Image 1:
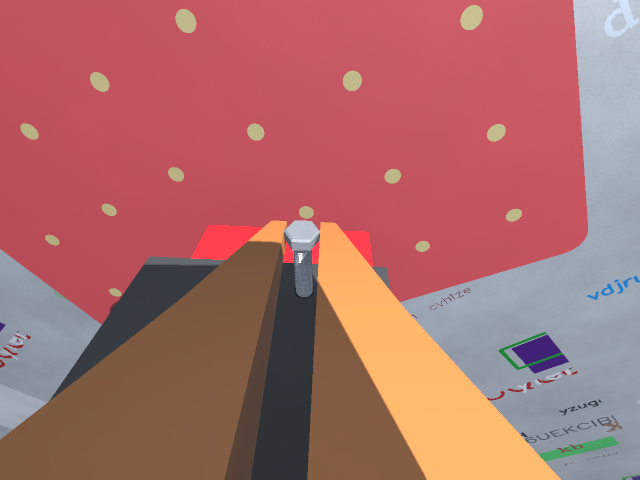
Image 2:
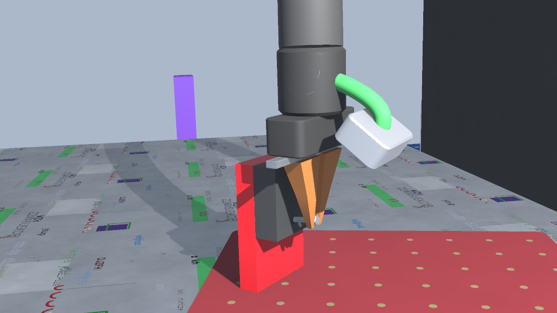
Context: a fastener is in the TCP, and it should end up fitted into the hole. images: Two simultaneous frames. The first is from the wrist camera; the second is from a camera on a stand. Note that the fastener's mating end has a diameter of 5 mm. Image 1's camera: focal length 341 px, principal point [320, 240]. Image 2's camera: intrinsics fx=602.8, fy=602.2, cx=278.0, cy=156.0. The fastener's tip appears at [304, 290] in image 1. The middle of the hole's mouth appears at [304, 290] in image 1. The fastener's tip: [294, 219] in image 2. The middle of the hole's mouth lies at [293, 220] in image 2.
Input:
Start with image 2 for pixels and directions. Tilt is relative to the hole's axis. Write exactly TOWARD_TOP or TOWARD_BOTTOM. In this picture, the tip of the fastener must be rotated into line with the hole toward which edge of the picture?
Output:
TOWARD_TOP
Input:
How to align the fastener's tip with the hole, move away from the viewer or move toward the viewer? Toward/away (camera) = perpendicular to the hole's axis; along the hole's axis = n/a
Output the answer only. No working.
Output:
away
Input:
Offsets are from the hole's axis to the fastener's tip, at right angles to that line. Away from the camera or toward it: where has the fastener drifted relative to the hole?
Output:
Toward it
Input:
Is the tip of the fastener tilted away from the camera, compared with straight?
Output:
Yes
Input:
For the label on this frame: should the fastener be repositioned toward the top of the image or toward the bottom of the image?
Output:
Bottom
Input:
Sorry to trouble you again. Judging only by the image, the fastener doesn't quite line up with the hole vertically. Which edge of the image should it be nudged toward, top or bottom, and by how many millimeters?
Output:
Bottom, 1.4 mm
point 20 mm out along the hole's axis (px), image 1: [303, 237]
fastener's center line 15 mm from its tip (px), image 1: [302, 255]
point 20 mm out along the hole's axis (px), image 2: [312, 224]
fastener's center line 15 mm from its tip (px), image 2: [308, 219]
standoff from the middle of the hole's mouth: 1.5 mm
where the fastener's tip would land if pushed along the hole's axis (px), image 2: [293, 219]
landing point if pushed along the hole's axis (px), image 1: [304, 294]
